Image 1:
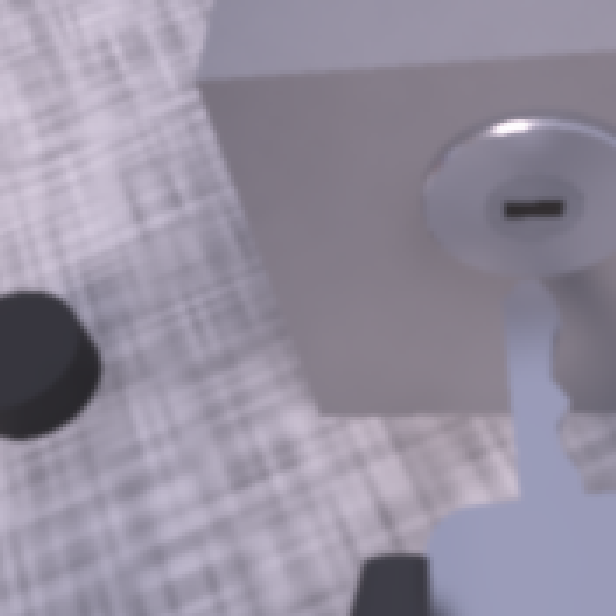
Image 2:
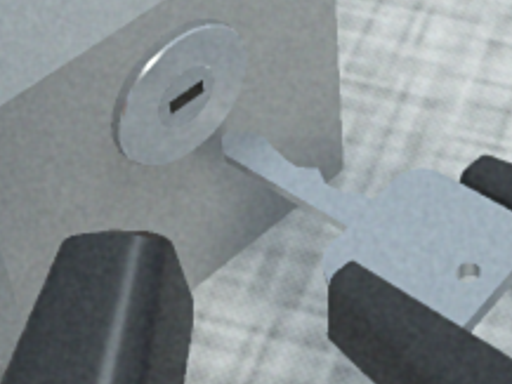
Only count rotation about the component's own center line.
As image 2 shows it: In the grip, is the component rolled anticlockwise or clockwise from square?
anticlockwise
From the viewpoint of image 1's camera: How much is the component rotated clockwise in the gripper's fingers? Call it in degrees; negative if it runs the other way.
-12
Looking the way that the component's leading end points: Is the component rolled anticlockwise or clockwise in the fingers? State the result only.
anticlockwise
